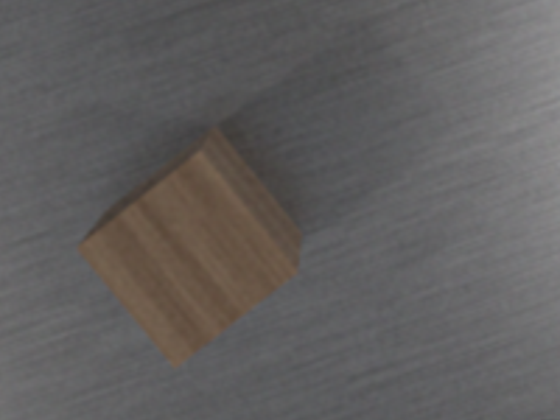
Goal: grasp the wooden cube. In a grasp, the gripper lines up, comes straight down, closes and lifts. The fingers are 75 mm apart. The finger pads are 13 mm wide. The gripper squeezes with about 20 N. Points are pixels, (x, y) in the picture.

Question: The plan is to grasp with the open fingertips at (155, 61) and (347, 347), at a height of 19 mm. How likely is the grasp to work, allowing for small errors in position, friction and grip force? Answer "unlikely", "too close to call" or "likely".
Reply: likely
